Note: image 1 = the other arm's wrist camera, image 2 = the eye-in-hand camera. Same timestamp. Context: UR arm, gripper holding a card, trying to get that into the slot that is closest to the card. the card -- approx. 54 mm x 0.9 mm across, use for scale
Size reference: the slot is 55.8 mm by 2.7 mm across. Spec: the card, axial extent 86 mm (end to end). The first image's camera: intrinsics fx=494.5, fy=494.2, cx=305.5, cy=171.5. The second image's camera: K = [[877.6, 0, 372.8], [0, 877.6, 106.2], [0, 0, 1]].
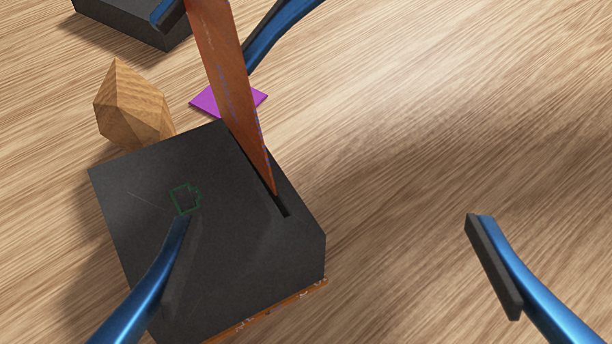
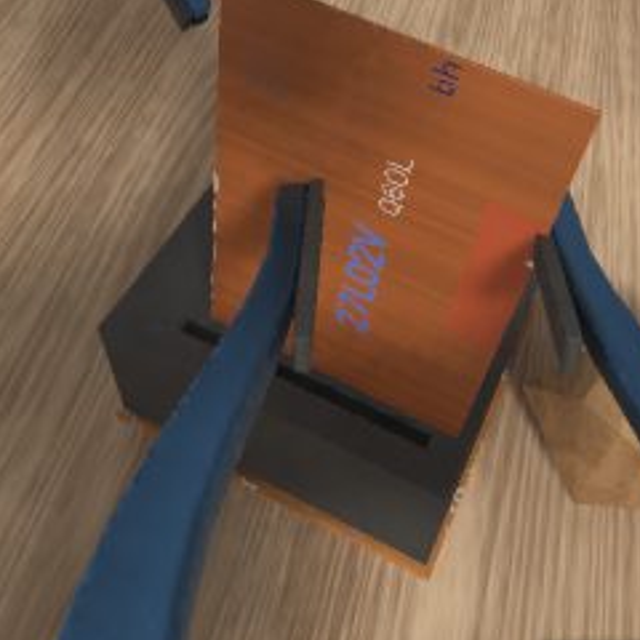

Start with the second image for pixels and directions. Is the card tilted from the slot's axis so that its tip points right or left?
Left
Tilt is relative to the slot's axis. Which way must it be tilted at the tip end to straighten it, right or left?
right
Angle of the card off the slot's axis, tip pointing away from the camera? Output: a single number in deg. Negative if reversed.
-2.3
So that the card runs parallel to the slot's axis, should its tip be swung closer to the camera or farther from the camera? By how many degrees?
2.3° farther
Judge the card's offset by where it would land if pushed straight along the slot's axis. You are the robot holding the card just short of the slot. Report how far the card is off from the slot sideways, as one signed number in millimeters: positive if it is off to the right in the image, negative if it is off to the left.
+6 mm
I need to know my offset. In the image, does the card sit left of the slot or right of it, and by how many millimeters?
Right of it, 6 mm
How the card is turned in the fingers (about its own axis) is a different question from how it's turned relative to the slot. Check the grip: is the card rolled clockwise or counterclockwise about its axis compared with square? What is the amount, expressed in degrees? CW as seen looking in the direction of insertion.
24.0° clockwise
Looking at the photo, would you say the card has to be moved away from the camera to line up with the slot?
Yes
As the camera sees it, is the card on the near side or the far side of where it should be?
the near side
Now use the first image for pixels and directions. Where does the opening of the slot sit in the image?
(256, 167)
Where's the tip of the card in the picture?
(246, 153)
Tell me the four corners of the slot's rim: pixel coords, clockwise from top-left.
(227, 127), (233, 125), (290, 214), (284, 217)
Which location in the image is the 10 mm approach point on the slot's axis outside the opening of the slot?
(254, 152)
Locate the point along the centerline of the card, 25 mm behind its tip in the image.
(234, 111)
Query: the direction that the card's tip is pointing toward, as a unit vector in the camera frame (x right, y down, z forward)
[0.10, 0.62, 0.78]
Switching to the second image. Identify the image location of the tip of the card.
(331, 374)
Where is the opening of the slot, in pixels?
(302, 379)
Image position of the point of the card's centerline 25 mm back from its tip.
(346, 301)
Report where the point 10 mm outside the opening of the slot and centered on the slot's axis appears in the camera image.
(302, 355)
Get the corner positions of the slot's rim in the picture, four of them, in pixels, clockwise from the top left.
(188, 318), (432, 434), (427, 446), (180, 328)
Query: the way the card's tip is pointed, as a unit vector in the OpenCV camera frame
[-0.14, 0.72, 0.68]
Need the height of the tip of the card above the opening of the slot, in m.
0.005
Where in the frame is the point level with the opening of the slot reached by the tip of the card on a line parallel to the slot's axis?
(330, 385)
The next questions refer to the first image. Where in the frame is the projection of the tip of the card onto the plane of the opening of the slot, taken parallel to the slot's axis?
(248, 160)
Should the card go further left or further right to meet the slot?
right
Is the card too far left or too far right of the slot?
left
